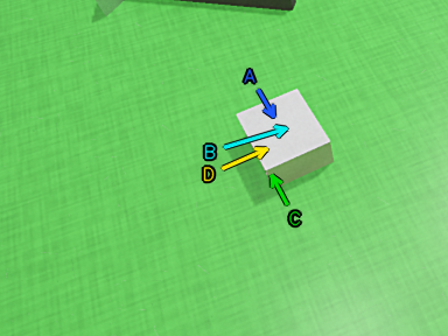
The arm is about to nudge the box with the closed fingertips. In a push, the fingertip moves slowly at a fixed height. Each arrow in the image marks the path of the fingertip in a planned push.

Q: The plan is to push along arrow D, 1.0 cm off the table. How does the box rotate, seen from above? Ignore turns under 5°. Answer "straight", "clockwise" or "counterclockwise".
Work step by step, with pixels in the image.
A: The push goes from (223, 168) to (266, 149).
In the image, it goes mostly right.
The center of mass is at (285, 138).
The push's line passes through the center of mass.
Pushing right, through the center of mass, slides it with almost no turn.
Answer: straight
